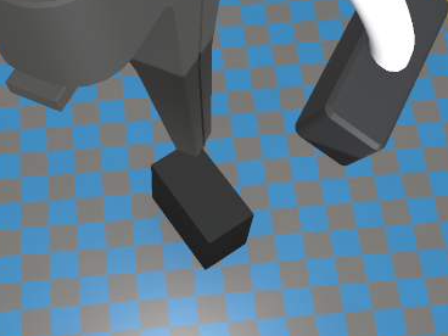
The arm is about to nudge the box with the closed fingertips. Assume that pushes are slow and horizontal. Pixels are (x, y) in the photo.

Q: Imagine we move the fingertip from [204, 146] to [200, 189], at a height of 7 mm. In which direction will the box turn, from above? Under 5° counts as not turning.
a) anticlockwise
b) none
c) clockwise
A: a
